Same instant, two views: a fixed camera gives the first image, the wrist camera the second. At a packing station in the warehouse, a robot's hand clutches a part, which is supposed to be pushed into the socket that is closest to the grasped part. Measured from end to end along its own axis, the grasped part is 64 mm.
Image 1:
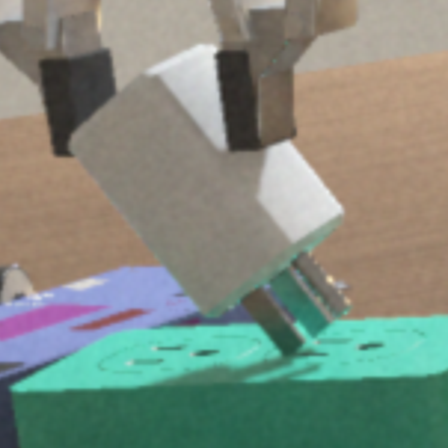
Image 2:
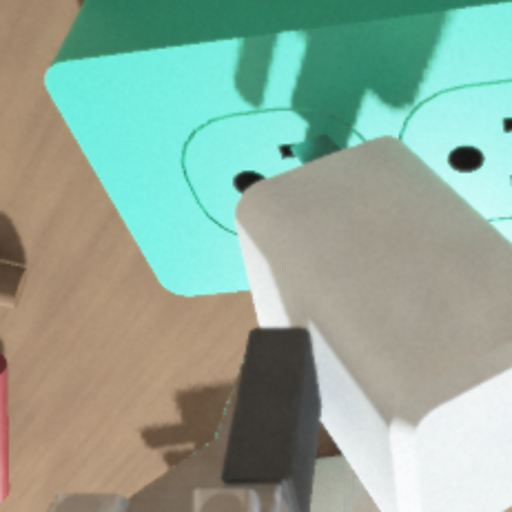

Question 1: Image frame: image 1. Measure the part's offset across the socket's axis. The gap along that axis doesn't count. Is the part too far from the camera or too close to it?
Too close to the camera, by 2.6 mm.

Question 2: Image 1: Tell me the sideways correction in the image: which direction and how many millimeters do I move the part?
Right, 3.3 mm

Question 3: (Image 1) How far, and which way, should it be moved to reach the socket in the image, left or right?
3.3 mm right

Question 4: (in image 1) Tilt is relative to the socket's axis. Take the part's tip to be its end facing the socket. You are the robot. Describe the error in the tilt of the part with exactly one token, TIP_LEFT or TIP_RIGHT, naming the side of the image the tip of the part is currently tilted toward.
TIP_RIGHT

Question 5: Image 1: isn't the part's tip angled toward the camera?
yes

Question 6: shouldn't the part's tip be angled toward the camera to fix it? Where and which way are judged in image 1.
no

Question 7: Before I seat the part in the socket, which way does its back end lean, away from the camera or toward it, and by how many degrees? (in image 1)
Away from the camera, by 13 degrees.
